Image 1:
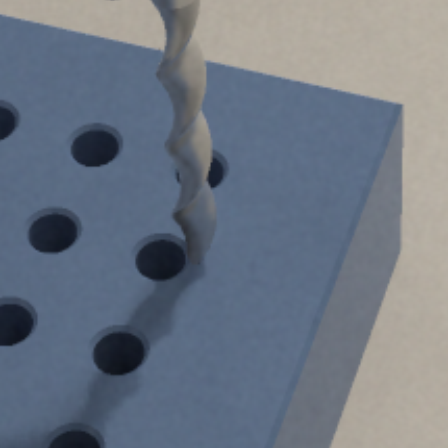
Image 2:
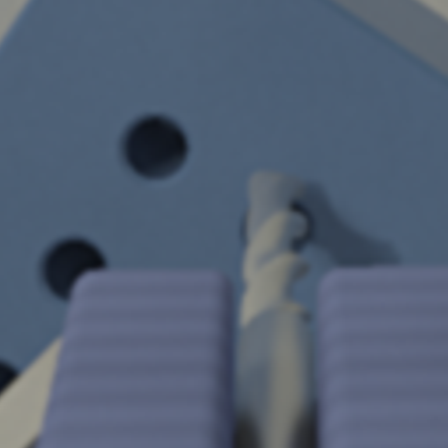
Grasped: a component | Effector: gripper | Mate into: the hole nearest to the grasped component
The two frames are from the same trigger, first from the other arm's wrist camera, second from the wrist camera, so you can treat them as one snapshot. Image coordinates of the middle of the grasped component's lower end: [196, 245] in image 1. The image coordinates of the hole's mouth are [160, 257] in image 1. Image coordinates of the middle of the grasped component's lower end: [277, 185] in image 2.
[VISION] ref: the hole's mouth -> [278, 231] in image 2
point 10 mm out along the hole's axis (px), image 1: [150, 187]
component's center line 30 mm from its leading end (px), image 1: [177, 36]
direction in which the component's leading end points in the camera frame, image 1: [-0.01, 0.56, 0.83]
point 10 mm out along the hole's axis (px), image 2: [266, 272]
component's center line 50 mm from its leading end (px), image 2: [275, 437]
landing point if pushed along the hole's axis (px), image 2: [277, 184]
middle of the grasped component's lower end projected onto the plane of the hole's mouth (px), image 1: [196, 247]

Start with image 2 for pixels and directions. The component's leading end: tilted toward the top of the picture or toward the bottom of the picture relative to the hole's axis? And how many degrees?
0°

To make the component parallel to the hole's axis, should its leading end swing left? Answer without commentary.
no

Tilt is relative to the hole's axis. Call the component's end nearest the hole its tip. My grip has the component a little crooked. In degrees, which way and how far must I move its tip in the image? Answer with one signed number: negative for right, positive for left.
-5°

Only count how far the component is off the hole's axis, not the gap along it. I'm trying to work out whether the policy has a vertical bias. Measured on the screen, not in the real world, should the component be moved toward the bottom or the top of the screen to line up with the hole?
Bottom
